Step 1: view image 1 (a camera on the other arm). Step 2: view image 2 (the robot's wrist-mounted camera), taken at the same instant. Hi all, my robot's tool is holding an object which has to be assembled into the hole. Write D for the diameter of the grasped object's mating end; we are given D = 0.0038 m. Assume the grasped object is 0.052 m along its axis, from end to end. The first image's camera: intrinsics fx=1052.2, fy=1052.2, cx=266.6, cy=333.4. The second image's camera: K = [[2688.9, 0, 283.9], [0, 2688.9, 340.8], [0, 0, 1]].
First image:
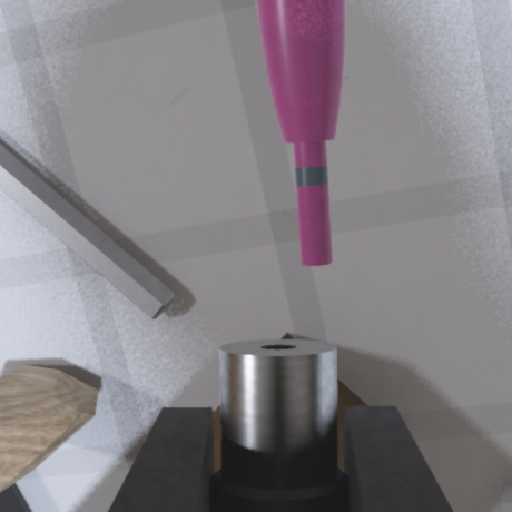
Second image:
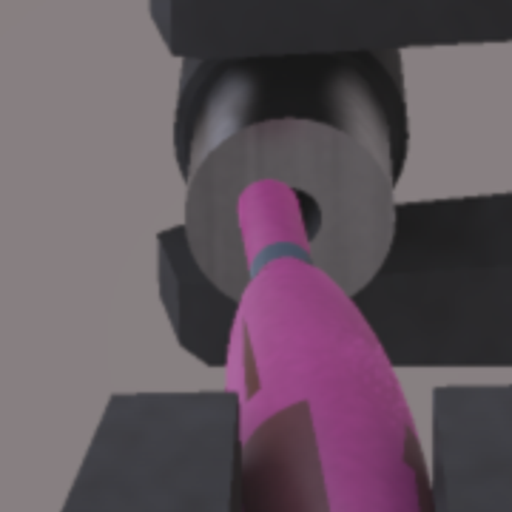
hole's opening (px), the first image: [278, 347]
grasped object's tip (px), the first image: [316, 263]
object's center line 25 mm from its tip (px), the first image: [304, 48]
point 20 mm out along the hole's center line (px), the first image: [276, 179]
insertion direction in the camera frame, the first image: [0.01, 0.99, 0.13]
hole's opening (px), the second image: [289, 218]
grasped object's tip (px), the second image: [267, 205]
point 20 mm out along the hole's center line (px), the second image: [287, 337]
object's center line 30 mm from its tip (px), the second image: [319, 436]
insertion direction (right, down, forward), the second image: [0.01, -0.41, 0.91]
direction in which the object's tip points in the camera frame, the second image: [-0.10, -0.46, 0.88]
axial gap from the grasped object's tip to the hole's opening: 9.9 mm
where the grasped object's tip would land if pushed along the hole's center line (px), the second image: [269, 152]
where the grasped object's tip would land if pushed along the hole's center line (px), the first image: [317, 345]
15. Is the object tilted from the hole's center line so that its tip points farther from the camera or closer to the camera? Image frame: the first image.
farther
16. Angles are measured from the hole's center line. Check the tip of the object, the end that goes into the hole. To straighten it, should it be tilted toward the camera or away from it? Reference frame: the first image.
Toward the camera
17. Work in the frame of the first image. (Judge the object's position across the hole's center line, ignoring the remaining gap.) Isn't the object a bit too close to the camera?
No
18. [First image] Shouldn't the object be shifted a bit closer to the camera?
Yes
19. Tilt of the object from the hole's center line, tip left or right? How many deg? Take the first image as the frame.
right, 3°
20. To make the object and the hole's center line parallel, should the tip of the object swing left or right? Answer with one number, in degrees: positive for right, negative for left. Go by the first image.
-3
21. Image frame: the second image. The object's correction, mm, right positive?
1.5 mm
